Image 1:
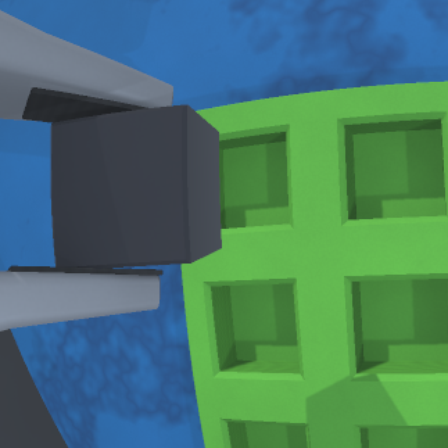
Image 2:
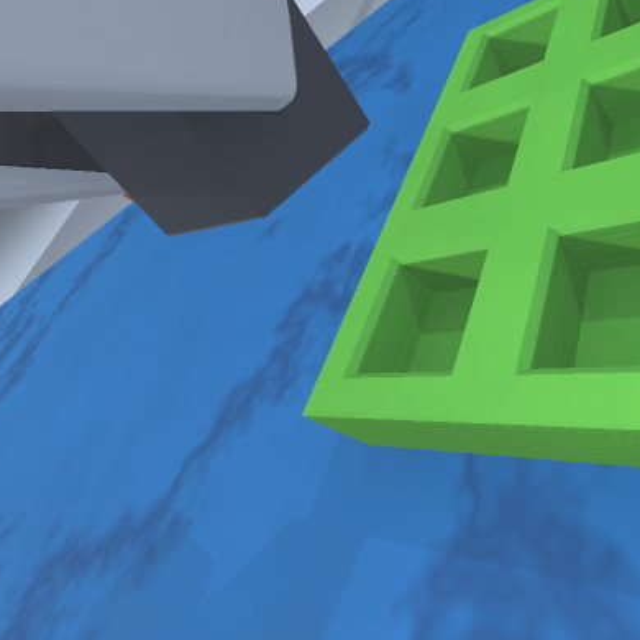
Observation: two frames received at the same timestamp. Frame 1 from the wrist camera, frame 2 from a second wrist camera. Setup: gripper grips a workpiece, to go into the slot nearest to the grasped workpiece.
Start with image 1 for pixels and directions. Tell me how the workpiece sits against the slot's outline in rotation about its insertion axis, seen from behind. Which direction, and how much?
Clockwise, 2 degrees
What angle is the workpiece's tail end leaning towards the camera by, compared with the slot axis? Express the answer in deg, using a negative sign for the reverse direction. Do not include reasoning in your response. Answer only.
17
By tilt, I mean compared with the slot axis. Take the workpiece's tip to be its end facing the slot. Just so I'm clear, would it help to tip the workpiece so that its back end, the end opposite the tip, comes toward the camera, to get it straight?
No
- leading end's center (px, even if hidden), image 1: [165, 193]
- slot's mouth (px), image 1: [242, 181]
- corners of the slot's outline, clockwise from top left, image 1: [201, 142], [284, 130], [287, 223], [204, 230]
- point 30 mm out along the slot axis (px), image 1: [197, 171]
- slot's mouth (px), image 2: [417, 307]
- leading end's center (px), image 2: [273, 181]
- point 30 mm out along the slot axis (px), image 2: [319, 236]
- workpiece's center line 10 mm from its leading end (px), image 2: [235, 132]
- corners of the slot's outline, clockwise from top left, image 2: [394, 261], [484, 244], [447, 367], [350, 370]
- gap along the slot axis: 46 mm
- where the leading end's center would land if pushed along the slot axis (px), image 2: [438, 306]
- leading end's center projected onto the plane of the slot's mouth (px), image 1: [242, 202]
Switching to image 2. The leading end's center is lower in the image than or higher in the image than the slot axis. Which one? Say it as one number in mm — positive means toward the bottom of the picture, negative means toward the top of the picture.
-3
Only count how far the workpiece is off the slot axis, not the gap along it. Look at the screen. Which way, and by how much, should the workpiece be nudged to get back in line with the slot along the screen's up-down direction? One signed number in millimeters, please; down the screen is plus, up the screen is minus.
+3 mm
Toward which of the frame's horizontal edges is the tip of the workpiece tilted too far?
Toward the bottom edge
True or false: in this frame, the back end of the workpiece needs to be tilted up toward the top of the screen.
False
